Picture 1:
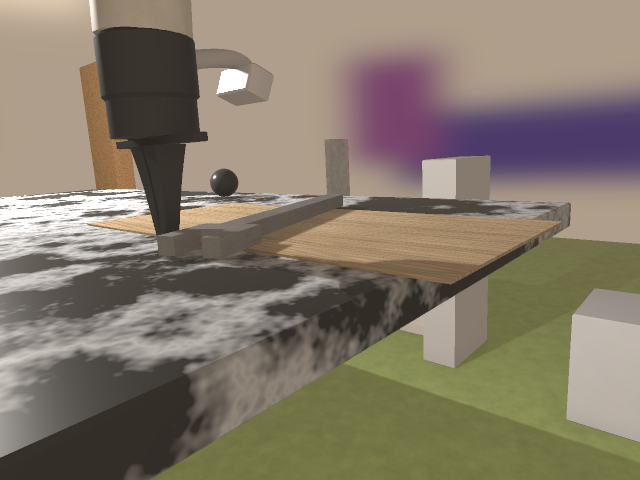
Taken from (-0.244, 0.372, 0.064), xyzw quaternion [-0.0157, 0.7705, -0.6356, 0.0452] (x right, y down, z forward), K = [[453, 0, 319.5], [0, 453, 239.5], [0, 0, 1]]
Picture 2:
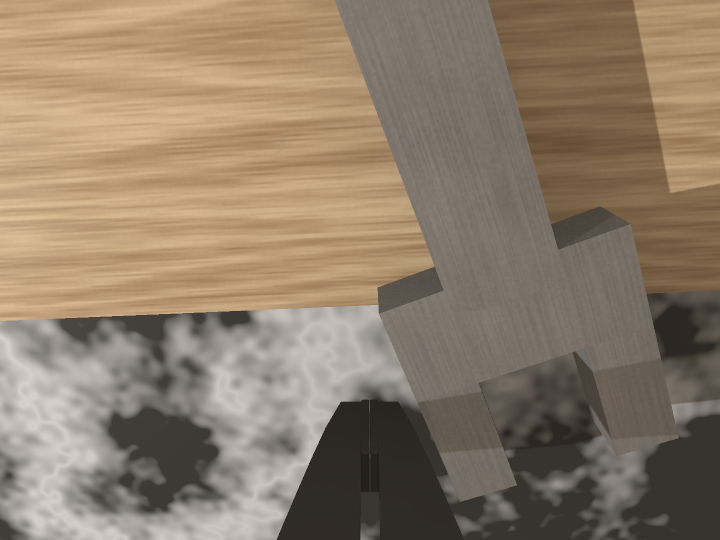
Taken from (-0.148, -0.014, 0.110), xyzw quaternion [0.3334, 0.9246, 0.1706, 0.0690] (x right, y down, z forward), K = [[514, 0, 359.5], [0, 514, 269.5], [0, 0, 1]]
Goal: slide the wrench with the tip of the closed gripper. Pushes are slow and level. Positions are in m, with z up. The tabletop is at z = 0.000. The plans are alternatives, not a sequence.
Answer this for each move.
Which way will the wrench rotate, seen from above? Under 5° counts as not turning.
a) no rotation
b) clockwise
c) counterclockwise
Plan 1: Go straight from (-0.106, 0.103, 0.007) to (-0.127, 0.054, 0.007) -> a
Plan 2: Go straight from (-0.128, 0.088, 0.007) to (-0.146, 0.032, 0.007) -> a
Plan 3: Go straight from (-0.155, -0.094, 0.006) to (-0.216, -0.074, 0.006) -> b
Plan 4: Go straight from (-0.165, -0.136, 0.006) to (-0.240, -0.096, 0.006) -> b
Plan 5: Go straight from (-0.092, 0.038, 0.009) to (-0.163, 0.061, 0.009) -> c
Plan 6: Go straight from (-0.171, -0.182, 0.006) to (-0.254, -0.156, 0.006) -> b
